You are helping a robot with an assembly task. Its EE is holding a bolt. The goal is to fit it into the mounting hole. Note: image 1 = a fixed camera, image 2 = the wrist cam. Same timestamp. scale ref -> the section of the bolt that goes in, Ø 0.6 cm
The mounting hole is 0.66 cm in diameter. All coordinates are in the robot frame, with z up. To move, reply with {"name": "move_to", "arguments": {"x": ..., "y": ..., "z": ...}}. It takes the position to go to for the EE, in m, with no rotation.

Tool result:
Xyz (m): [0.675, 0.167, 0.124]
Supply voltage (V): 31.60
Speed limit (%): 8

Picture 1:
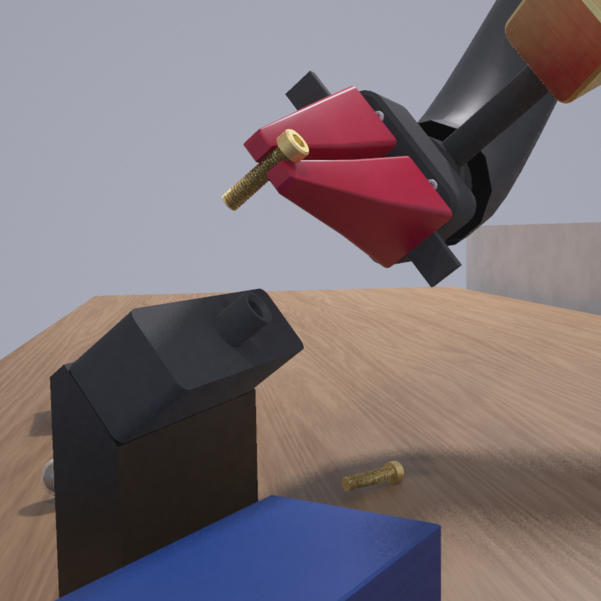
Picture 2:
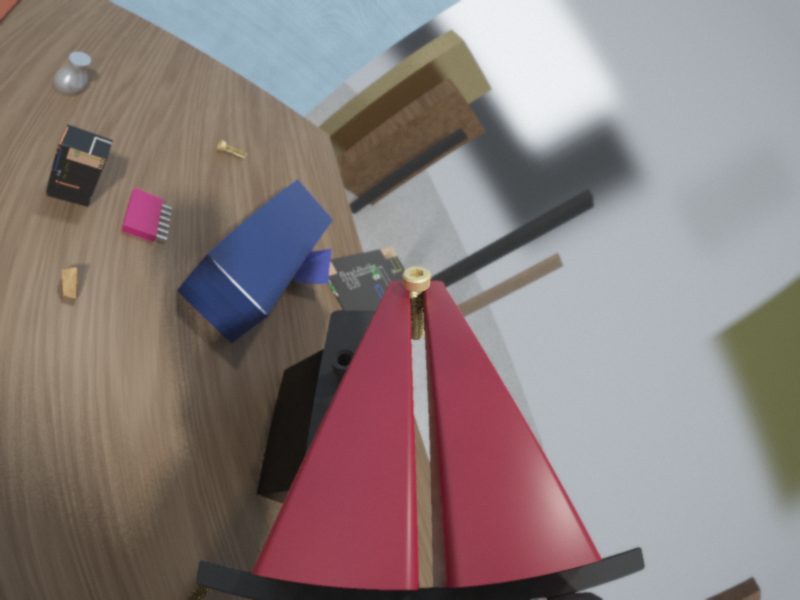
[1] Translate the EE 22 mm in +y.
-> {"name": "move_to", "arguments": {"x": 0.675, "y": 0.189, "z": 0.124}}
